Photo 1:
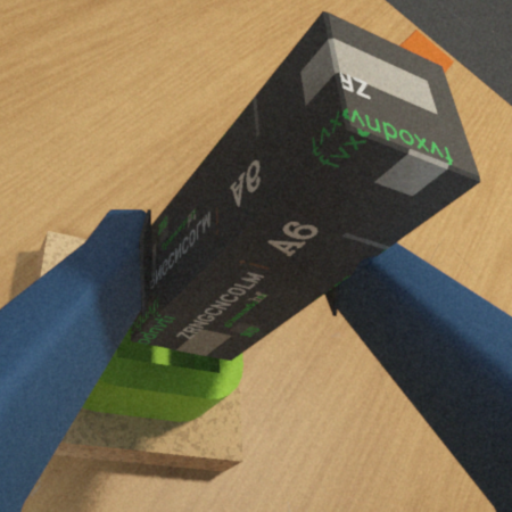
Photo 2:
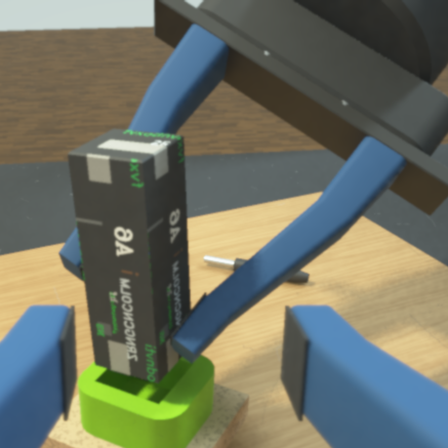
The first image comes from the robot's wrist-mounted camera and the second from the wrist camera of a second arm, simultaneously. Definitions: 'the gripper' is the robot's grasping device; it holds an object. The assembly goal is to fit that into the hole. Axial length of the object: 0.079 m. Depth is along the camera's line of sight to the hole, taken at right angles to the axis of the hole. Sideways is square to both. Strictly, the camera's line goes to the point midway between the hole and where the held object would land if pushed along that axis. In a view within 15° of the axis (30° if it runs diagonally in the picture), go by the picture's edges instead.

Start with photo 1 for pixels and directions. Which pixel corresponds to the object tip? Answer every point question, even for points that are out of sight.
(182, 302)

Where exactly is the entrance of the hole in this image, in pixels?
(170, 315)

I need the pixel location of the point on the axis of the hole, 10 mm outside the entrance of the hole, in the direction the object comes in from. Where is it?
(185, 298)

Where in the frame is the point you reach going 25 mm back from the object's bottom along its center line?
(232, 254)

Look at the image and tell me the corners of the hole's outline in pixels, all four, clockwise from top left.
(123, 259), (217, 279), (220, 373), (116, 357)

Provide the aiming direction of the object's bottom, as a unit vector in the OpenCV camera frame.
[-0.47, 0.52, 0.71]

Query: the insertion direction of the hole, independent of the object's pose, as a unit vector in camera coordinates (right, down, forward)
[-0.41, 0.54, 0.74]

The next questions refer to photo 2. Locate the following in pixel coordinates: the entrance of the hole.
(144, 372)

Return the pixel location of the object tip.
(144, 355)

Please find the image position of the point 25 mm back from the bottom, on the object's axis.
(139, 296)

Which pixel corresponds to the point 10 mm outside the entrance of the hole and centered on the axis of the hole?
(144, 350)

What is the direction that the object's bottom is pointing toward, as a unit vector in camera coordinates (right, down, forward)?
[0.07, 0.86, 0.50]

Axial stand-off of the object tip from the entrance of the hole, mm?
8 mm

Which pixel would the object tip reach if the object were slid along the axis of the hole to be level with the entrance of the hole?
(144, 372)

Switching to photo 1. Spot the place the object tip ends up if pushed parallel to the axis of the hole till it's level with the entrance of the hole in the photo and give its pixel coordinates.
(170, 315)

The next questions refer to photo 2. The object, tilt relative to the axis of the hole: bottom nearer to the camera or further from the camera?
Nearer

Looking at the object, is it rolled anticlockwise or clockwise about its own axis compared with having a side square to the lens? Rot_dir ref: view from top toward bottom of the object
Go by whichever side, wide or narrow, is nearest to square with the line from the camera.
Clockwise

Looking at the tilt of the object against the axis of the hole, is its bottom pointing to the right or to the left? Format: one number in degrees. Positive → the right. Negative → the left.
+4

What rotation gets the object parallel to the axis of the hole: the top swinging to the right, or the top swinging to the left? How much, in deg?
4 degrees right

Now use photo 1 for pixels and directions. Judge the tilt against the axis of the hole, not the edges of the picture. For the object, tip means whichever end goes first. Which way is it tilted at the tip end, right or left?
left

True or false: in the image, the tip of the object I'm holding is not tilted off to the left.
False
